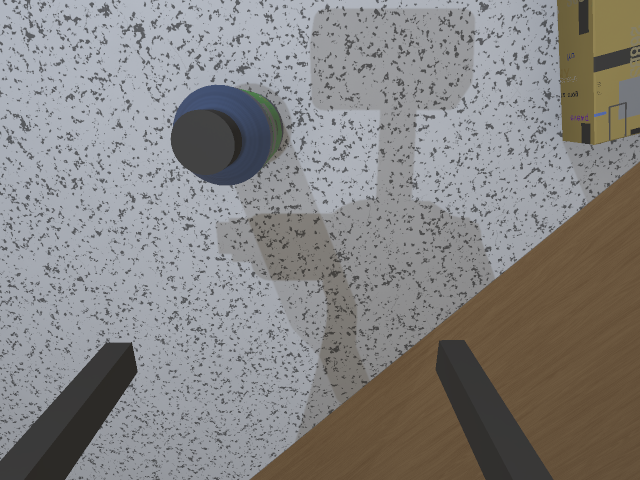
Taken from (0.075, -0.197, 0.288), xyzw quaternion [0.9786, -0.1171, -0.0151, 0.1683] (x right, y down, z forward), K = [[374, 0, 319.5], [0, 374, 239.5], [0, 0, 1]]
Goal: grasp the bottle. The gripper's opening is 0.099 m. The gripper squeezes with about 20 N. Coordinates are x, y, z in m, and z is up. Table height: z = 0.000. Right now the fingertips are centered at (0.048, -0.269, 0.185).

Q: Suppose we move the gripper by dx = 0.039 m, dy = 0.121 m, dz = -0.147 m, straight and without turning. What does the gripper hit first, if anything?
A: The bottle

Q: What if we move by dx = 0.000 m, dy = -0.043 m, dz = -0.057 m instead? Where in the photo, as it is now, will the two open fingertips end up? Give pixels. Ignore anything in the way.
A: (219, 355) and (414, 353)

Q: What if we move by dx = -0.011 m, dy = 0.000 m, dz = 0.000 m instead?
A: (103, 364) and (404, 361)

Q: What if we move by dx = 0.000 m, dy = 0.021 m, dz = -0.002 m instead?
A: (111, 297) and (426, 295)

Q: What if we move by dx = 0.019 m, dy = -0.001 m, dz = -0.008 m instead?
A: (198, 333) and (486, 331)

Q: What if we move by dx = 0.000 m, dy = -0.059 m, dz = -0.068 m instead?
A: (233, 366) and (413, 365)

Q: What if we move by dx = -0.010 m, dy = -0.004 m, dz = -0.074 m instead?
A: (184, 277) and (375, 276)
